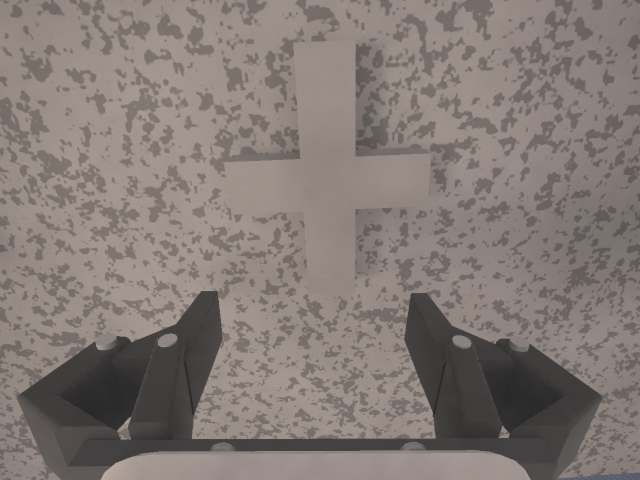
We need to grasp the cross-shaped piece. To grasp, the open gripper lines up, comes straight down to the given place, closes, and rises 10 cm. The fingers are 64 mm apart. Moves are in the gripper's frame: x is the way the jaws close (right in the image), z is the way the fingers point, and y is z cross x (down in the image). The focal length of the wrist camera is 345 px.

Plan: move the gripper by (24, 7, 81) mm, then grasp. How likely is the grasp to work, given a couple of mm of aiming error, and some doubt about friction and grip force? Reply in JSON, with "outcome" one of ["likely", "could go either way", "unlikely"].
{"outcome": "likely"}

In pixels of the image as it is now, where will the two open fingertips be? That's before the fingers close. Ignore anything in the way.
(298, 241) and (410, 243)

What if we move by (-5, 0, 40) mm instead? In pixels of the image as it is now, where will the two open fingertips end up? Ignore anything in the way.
(229, 262) and (372, 264)

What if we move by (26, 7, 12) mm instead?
(298, 311) and (463, 313)
